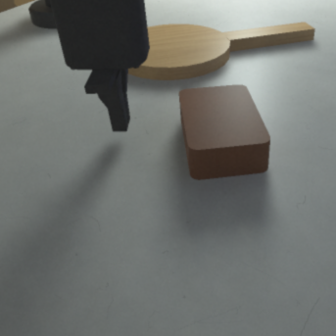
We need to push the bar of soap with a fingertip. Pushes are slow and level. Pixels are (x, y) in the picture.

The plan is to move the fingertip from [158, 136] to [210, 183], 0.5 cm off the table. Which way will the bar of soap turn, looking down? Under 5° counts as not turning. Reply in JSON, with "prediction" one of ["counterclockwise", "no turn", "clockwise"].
{"prediction": "counterclockwise"}
